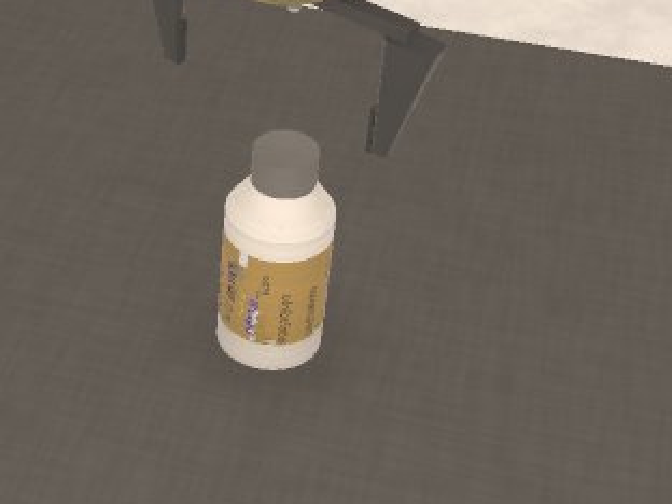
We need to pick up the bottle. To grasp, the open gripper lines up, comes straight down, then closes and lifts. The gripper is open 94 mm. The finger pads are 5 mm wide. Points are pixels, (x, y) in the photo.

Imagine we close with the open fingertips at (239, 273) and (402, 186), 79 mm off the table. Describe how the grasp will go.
The fingers miss it, and close on air.
